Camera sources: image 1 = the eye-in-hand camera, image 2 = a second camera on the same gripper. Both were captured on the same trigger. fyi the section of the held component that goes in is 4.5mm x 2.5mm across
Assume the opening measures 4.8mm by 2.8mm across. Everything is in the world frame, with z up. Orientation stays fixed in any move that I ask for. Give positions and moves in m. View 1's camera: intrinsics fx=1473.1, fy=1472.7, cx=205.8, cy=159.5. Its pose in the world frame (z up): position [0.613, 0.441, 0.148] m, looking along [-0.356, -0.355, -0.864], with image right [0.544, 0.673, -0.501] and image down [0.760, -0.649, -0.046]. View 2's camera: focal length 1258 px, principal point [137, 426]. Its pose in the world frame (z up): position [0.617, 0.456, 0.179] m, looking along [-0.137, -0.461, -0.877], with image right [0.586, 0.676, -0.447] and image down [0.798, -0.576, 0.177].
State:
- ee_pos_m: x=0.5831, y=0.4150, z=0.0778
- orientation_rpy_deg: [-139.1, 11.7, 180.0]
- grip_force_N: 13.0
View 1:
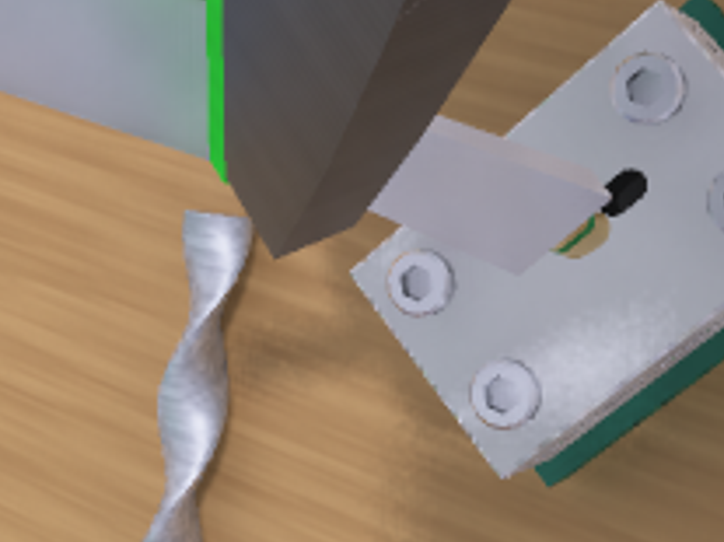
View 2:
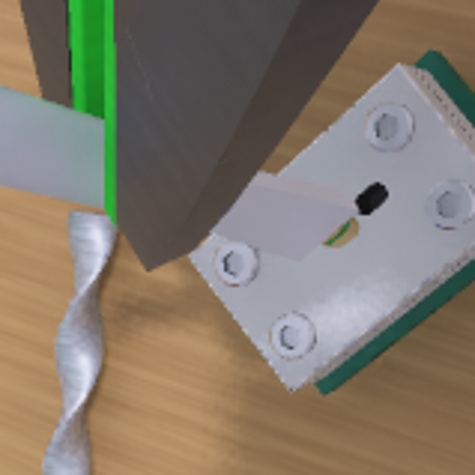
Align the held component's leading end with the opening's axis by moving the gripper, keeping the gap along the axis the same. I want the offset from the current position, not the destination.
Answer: x=-0.0035, y=0.0021, z=0.0000
